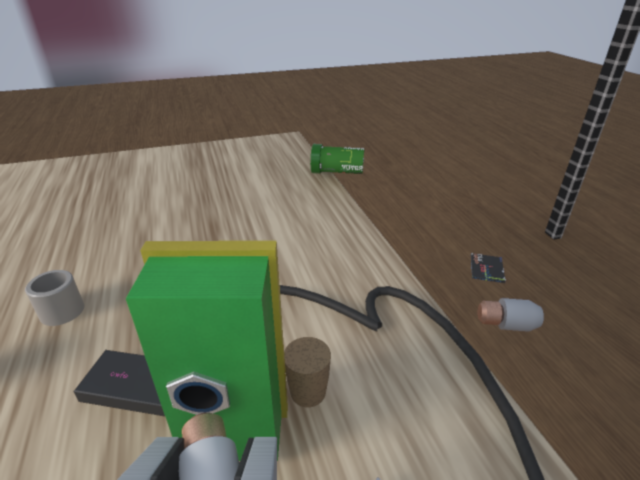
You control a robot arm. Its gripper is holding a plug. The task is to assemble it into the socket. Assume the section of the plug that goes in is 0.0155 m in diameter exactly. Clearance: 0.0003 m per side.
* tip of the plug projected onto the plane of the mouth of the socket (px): (209, 391)
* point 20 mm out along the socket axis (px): (186, 443)
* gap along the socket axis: 13.6 mm
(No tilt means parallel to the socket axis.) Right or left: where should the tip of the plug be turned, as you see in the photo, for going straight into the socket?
right
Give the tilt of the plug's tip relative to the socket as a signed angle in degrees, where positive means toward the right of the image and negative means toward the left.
-19.3°
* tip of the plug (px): (202, 421)
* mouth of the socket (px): (198, 397)
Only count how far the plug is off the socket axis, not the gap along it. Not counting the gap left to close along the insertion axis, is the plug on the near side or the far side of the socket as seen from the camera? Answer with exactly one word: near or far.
near
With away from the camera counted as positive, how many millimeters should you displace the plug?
5.1 mm
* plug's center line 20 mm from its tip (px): (209, 470)
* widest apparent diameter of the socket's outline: 39 px
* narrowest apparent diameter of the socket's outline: 23 px
